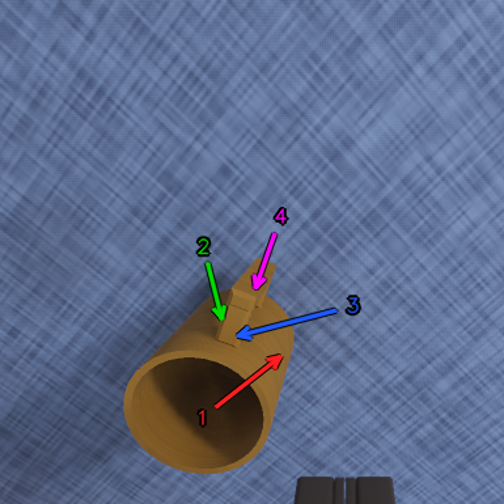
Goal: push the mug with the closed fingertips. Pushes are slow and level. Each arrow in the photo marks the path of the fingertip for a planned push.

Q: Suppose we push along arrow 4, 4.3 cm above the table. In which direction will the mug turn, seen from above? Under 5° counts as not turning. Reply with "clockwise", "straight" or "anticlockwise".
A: straight
